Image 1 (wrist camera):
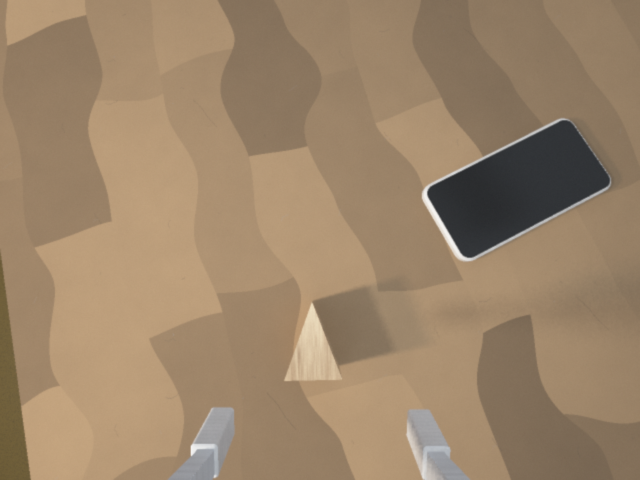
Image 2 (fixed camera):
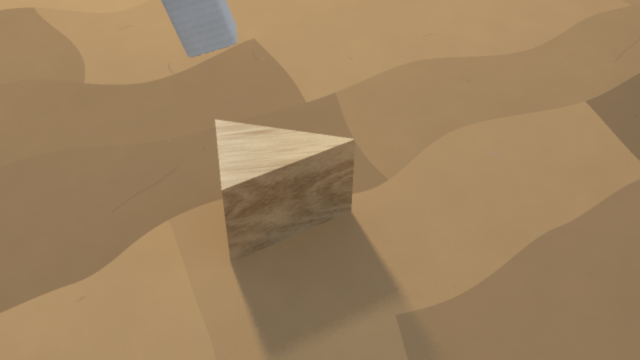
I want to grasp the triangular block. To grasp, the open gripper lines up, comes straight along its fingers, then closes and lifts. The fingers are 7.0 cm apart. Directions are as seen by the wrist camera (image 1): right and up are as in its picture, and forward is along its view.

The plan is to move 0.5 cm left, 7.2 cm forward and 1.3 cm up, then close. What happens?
A finger catches its edge, and pushes it aside.
